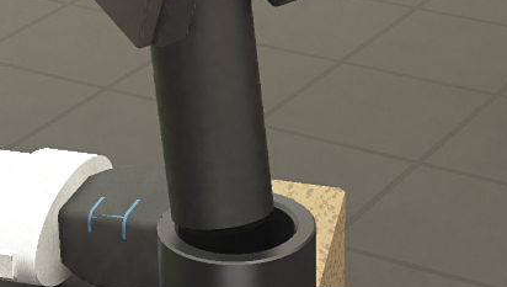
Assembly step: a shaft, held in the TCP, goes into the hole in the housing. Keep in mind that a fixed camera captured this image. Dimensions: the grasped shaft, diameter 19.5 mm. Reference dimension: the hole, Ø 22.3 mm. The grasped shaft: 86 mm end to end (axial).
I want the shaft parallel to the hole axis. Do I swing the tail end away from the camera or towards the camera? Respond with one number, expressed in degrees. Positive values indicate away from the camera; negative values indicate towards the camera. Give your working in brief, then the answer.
Tip at [223, 221]
30 mm back along its center line: [205, 68]
If it were straight, that would be at [220, 75]
The difference has a component of 10.4 px away from the camera
At about 2.15 px/mm, that's 10.4 / 2.15 = 4.8 mm
Its tail end leans asin(4.8 / 30) = 9° that way, so its tip points towards the camera
=> -9
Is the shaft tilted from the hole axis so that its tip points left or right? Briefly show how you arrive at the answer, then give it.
Tip at [223, 221]
30 mm back along its center line: [205, 68]
If it were straight, that would be at [220, 75]
The difference has a component of 14.5 px left
At about 5.46 px/mm, that's 14.5 / 5.46 = 2.7 mm
Its tail end leans asin(2.7 / 30) = 5° that way, so its tip points right
=> Right
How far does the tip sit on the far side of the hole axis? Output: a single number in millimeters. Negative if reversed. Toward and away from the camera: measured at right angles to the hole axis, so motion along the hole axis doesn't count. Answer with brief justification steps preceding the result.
Tip at [223, 221], hole at [236, 224]
Gap along the axis ≈ 1.6 mm
Pushed straight in, it lands at [224, 229]
Its miss has a component of 5.0 px towards the camera
Scale that way ≈ 2.49 px/mm
Offset = 5.0 / 2.49 = 2.0 mm
=> -2.0
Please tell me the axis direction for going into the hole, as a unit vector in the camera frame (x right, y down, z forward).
[0.02, 0.91, 0.42]
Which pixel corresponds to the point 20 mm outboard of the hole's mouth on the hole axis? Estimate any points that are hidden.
[234, 128]
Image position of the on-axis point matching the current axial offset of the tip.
[236, 216]
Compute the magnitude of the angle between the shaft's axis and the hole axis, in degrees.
11
